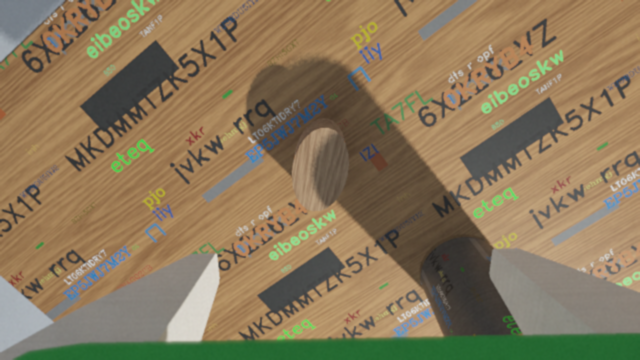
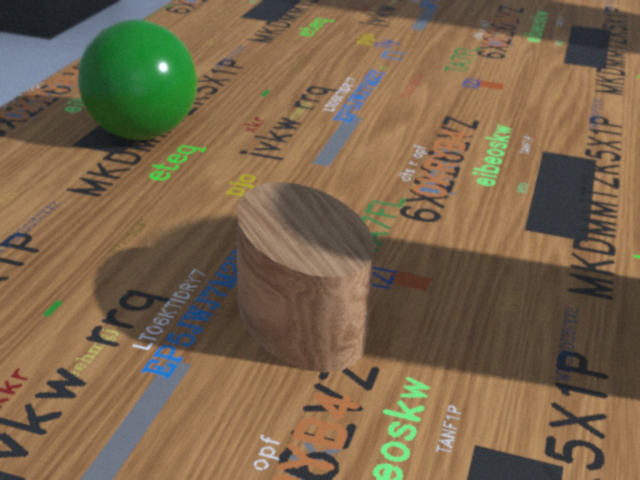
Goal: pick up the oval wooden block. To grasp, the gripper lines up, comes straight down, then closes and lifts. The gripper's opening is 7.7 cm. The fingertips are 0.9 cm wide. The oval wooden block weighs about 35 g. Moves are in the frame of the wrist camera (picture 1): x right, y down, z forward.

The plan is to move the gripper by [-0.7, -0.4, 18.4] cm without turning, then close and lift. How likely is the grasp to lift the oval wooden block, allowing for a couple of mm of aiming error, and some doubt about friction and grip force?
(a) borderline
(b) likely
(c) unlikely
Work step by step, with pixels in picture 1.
Open fingertips: [270, 207] and [376, 206]
Their height above the table: 2.0 cm
Way in: clear.
The fingers overlap it by 1.4 cm from their tips.
They meet a corner or a slope.
That's too steep for friction to hold.
Answer: c
